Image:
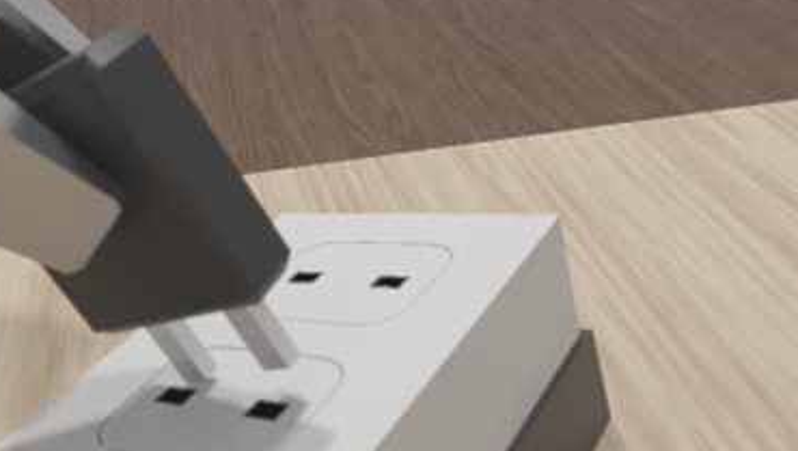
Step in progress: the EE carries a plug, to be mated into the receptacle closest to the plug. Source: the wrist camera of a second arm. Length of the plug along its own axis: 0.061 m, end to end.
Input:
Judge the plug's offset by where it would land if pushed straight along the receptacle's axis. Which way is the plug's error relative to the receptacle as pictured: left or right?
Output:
Right

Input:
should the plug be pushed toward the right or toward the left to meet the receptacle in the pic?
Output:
toward the left

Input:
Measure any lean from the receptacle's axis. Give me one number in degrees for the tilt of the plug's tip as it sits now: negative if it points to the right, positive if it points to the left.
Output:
-15°

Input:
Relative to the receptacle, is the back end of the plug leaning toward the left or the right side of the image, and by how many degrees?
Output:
Toward the left side, 15 degrees

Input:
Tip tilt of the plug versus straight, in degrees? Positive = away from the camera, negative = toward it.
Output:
-5°

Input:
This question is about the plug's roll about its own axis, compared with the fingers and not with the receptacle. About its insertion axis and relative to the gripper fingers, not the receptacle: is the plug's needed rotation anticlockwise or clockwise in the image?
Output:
anticlockwise

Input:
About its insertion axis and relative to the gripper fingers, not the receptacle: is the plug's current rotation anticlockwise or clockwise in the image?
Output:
clockwise

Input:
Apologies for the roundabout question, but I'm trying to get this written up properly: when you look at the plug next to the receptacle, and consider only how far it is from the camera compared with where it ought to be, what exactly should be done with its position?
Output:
Move it closer to the camera

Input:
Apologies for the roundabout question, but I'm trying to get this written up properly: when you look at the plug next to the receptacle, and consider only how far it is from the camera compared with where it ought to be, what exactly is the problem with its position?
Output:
It's too far from the camera

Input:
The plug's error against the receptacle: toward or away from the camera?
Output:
Away
